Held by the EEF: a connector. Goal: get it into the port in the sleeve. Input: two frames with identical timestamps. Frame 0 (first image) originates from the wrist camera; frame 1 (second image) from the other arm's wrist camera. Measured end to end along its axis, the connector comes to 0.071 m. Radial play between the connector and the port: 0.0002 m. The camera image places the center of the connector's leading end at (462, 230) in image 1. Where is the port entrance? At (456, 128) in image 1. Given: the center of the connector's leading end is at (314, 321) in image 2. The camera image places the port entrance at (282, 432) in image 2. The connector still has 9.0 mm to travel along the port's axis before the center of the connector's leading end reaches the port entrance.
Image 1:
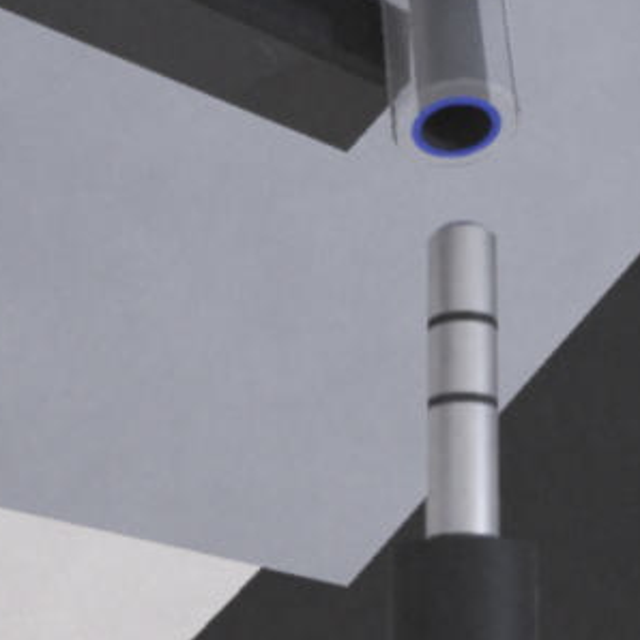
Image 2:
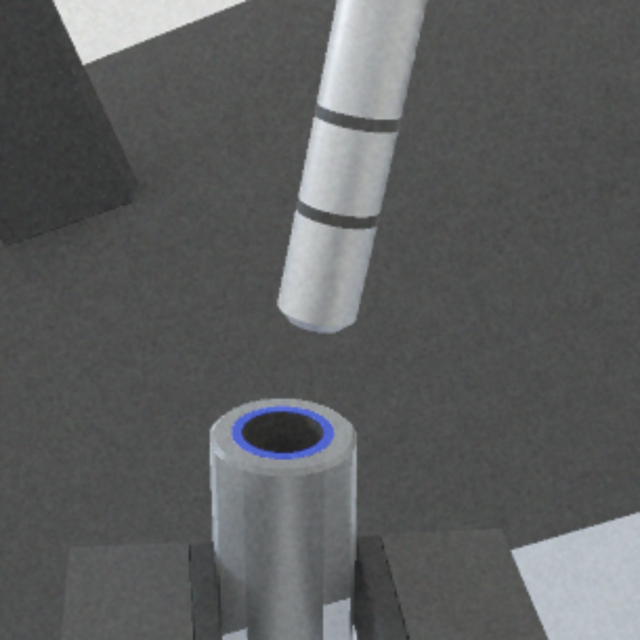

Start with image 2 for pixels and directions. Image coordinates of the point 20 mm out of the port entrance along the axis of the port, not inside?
(279, 202)
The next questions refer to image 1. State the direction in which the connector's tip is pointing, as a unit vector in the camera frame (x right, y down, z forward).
[0.02, -0.98, 0.19]
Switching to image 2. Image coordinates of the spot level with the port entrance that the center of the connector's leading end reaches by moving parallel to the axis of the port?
(314, 418)
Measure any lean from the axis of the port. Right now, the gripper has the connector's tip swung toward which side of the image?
Left
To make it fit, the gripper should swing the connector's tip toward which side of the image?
Right
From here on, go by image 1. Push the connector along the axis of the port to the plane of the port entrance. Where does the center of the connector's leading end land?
(454, 152)
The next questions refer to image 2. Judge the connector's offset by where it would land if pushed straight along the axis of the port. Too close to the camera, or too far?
Too far.
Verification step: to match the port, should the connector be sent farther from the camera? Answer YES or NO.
NO
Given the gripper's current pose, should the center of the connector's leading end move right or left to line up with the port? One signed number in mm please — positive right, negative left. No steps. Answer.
-3
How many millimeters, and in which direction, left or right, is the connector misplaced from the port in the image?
3 mm, right
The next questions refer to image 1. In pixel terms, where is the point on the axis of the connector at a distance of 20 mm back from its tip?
(462, 439)
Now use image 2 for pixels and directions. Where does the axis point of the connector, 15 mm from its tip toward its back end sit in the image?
(352, 141)
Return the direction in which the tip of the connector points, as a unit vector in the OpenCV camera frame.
[-0.14, 0.93, 0.34]
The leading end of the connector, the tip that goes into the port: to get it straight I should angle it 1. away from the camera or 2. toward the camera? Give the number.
1
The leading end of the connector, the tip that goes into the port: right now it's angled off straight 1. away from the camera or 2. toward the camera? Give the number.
2
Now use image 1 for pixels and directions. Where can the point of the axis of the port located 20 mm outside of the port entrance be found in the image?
(475, 313)
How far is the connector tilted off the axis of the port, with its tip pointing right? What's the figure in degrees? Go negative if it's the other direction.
+5
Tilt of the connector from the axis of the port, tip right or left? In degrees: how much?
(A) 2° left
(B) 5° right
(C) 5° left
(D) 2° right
B
